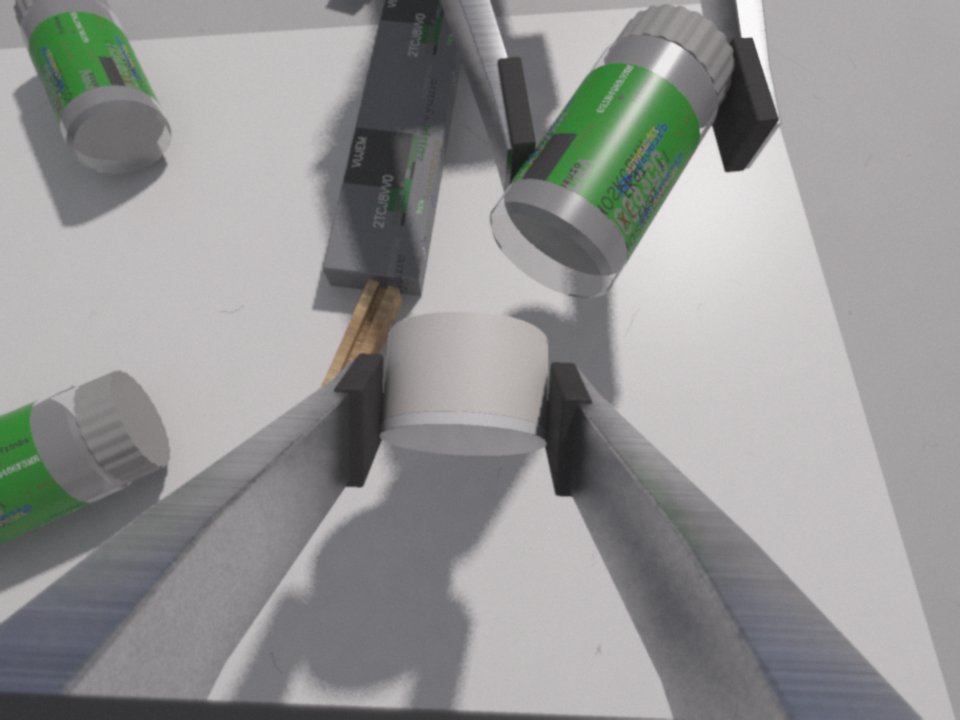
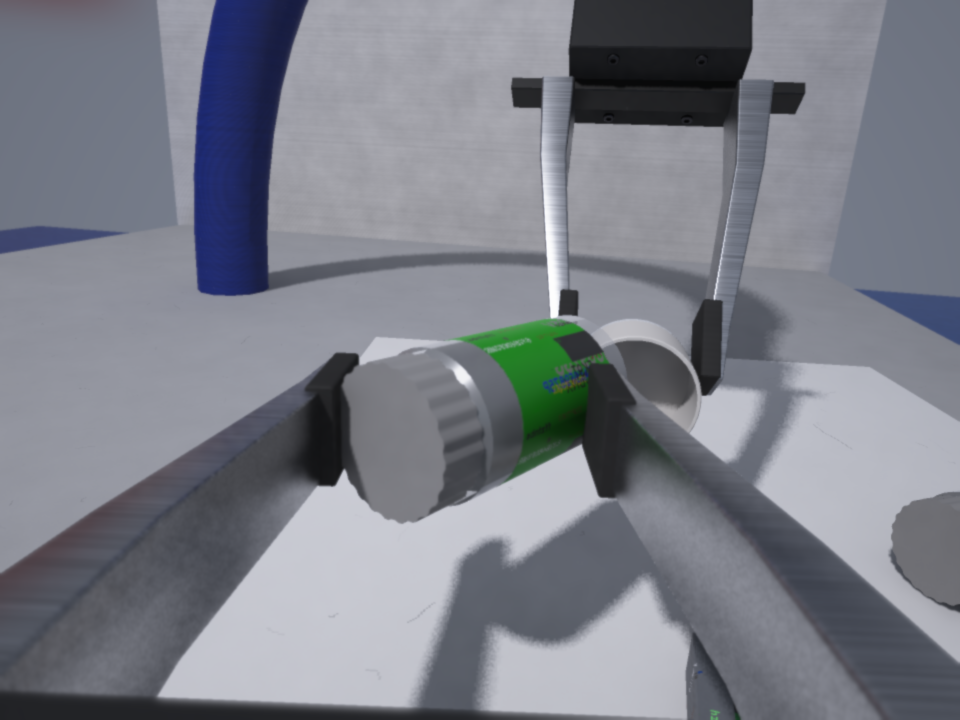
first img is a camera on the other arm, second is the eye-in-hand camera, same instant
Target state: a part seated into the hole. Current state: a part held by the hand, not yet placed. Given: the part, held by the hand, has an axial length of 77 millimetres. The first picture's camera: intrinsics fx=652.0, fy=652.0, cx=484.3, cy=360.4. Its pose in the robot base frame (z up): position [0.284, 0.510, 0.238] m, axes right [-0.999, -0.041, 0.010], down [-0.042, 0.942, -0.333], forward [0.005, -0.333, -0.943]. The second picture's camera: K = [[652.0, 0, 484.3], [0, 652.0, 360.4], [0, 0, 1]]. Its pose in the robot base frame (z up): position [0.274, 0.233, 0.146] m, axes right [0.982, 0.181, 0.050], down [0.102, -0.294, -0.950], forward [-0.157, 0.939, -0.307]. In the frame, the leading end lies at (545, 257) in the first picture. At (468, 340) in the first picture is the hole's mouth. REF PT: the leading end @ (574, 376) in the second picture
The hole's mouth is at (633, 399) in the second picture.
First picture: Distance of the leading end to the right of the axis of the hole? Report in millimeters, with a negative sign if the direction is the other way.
20.4

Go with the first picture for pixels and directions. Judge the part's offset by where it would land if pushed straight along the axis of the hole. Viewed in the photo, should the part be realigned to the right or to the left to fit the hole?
Left

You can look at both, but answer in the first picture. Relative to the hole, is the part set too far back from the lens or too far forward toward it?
Too far forward toward the lens, 11.4 mm.

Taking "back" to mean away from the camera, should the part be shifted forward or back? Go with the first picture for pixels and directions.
back

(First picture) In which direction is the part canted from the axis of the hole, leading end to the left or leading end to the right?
left

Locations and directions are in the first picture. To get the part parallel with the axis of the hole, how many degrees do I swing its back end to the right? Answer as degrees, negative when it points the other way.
-29.7

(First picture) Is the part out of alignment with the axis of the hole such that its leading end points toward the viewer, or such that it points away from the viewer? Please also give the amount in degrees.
toward, 0.7°
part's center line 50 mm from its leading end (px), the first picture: (633, 124)
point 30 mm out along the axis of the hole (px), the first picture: (473, 242)
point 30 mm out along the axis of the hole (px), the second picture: (637, 432)
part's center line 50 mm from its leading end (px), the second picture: (466, 414)
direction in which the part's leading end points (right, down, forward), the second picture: [0.64, -0.17, 0.75]
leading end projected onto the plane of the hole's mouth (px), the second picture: (577, 359)
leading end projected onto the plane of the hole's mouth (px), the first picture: (544, 328)
